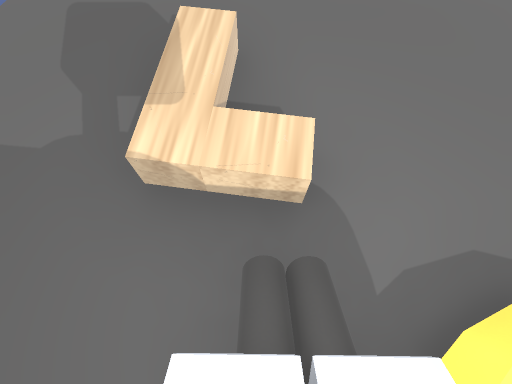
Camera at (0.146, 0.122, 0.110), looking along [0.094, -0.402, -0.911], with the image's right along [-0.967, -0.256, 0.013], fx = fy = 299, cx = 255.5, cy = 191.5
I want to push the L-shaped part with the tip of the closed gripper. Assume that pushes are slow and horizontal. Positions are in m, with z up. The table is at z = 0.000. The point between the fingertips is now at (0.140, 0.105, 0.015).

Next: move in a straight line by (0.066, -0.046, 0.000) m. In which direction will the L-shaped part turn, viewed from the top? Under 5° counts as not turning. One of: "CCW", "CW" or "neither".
CW
